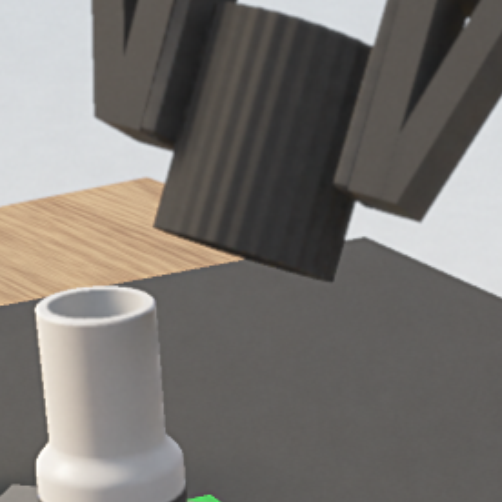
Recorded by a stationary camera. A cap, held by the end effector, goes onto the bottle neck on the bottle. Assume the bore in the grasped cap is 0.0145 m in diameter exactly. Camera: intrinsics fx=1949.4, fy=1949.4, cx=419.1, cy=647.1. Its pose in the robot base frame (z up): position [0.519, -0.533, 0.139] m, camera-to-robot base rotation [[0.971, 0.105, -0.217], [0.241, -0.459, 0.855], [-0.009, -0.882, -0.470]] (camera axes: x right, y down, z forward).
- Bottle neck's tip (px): (95, 303)
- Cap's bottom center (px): (243, 255)
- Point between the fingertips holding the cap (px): (260, 171)
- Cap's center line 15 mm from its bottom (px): (283, 112)
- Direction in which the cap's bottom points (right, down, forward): [-0.28, 0.95, 0.12]
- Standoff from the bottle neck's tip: 7.0 mm
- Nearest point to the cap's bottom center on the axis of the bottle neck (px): (89, 240)
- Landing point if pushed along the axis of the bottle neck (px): (246, 319)
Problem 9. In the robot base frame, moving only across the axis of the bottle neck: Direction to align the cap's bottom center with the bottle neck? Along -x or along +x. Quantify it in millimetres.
-x, 17.6 mm
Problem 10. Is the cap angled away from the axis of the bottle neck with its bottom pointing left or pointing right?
Left
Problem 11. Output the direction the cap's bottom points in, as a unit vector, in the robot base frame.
[-0.20, -0.40, -0.89]
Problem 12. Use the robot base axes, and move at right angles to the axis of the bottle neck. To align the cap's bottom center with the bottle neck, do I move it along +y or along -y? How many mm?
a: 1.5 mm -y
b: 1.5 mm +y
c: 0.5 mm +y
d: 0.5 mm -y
b
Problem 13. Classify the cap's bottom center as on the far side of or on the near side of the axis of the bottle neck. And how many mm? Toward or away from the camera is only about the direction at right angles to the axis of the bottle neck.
Near side, 7.9 mm
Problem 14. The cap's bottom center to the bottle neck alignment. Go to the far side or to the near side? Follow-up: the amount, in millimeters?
Far side, 7.9 mm
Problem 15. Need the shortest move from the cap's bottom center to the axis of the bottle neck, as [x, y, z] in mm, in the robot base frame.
[-17.6, 1.5, 0.0]
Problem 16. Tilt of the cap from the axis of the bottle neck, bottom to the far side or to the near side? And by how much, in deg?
Near side, 18 deg
